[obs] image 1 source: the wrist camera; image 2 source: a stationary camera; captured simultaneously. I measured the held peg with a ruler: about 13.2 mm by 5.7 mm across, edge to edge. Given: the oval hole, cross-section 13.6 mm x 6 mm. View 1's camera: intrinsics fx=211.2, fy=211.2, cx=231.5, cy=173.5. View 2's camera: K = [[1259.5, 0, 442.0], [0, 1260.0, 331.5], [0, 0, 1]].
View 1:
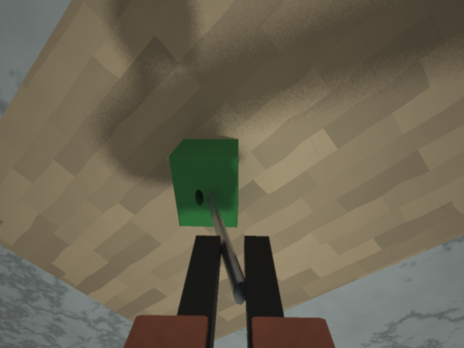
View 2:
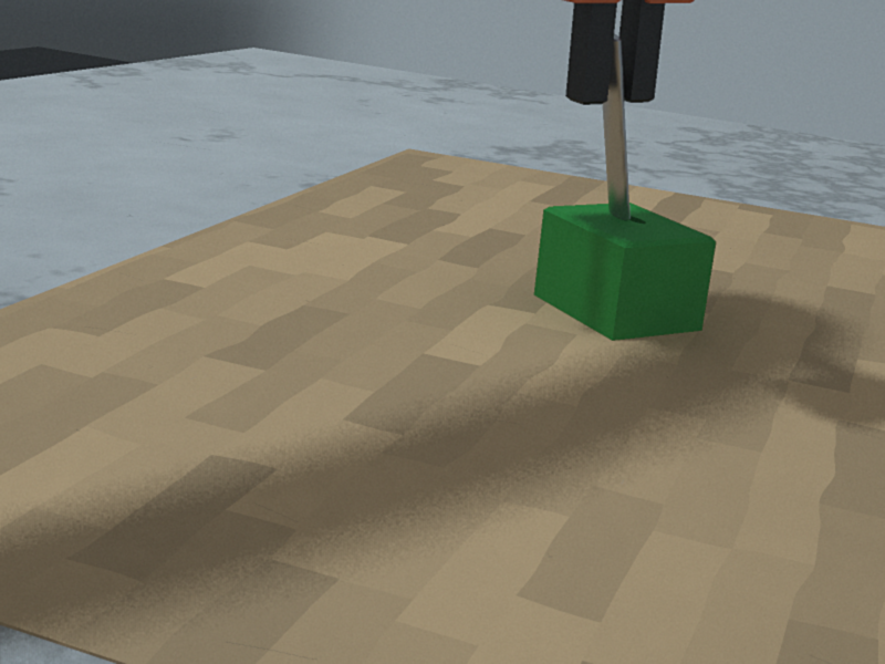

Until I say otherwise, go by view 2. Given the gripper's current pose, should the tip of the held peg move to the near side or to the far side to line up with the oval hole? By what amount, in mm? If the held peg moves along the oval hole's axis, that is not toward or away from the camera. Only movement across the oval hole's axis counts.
5.1 mm to the far side
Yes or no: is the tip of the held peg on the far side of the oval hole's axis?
No
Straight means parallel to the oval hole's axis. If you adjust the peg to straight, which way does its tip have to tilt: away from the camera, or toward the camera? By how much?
Toward the camera, 15 degrees
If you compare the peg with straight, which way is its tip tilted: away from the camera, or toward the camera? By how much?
Away from the camera, 15 degrees
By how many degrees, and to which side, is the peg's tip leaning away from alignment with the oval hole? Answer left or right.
9 degrees, right
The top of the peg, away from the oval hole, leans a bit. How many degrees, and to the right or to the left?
9° to the left
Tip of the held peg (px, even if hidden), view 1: (210, 199)
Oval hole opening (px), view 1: (199, 197)
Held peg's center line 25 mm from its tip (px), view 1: (216, 218)
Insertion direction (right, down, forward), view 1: [0.05, -0.45, 0.89]
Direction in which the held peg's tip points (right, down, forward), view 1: [-0.24, -0.34, 0.91]
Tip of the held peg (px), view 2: (619, 215)
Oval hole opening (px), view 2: (634, 219)
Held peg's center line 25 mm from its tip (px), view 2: (616, 160)
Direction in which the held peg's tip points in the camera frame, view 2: [0.13, 0.83, 0.54]
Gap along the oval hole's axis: 2.2 mm
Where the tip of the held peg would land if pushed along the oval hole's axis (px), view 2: (618, 220)
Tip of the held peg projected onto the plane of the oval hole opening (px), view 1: (210, 197)
